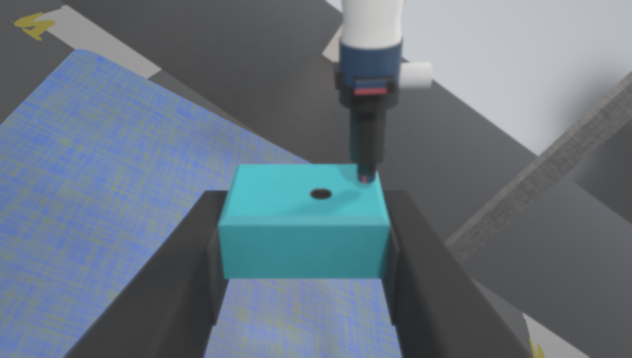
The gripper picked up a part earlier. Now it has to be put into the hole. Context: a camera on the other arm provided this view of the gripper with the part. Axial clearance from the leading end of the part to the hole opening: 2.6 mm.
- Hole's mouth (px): (320, 193)
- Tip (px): (366, 178)
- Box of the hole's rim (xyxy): [310, 188, 331, 199]
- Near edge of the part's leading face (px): (366, 184)
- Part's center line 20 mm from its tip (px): (368, 95)
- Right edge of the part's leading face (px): (376, 178)
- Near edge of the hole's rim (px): (320, 199)
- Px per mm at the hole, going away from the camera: 2.4
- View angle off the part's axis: 57 degrees
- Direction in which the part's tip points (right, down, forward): [0.03, 0.85, 0.53]
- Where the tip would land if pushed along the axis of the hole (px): (365, 188)
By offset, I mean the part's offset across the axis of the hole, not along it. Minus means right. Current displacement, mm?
-10 mm
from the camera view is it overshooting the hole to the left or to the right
to the right
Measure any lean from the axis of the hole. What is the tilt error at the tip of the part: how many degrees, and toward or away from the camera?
3° away from the camera
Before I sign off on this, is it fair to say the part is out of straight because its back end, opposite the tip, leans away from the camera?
No
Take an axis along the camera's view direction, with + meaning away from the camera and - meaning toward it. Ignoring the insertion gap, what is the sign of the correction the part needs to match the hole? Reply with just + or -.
-
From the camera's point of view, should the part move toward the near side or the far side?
Toward the near side.
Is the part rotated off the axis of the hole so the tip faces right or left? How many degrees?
2 degrees right
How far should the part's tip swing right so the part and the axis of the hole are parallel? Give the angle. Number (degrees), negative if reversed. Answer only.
-2
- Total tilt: 3 degrees
